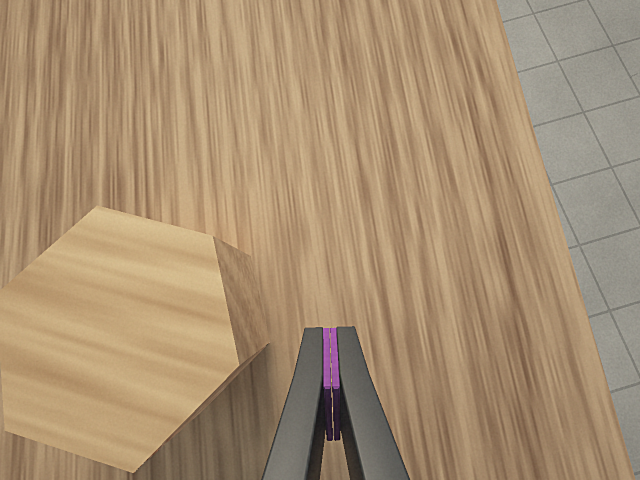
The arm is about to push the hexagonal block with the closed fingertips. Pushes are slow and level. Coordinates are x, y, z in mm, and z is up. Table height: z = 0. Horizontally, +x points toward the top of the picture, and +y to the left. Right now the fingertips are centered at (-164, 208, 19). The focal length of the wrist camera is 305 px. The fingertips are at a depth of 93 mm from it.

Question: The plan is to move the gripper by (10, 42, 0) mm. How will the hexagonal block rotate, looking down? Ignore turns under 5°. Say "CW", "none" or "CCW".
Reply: none
